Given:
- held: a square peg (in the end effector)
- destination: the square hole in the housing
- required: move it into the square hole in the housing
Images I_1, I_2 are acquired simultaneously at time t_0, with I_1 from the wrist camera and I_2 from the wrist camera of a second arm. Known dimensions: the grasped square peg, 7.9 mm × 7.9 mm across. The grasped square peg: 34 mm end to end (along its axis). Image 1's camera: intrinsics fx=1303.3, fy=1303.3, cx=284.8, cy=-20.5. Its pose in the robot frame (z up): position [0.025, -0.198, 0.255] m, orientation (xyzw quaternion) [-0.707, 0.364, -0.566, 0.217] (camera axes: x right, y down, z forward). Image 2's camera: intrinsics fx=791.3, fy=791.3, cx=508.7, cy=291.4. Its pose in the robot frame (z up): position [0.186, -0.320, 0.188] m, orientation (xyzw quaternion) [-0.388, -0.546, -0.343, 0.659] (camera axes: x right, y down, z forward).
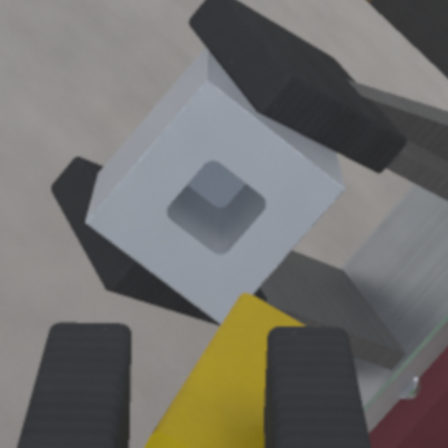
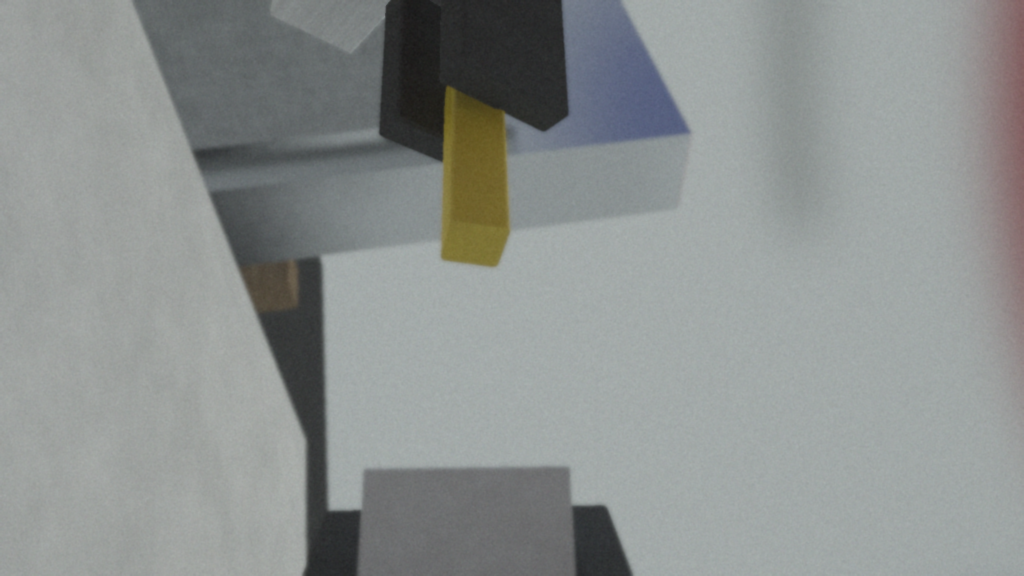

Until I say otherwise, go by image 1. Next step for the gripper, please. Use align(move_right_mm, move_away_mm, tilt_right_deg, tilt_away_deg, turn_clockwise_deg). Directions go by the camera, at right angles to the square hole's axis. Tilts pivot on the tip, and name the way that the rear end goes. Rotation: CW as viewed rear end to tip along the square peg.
align(-4.1, -2.2, 11, 9, 12)
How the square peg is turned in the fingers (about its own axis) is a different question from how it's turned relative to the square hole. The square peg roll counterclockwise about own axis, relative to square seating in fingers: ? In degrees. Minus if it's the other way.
-26
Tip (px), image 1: (259, 346)
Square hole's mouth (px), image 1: (216, 207)
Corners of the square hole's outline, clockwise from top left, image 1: (211, 156), (271, 202), (221, 259), (162, 213)
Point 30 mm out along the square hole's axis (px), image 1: (215, 326)
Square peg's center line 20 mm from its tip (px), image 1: (218, 426)
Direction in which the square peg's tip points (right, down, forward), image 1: [0.14, -0.04, 0.99]
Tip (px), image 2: (474, 245)
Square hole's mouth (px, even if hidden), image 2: (467, 483)
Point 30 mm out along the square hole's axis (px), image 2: (467, 260)
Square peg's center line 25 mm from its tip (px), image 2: (473, 120)
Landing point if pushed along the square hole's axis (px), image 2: (475, 476)
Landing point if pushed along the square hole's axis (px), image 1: (251, 224)
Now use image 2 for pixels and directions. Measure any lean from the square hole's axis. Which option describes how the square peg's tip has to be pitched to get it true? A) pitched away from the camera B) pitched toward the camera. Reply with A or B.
A
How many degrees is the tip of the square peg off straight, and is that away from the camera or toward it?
14°, toward the camera
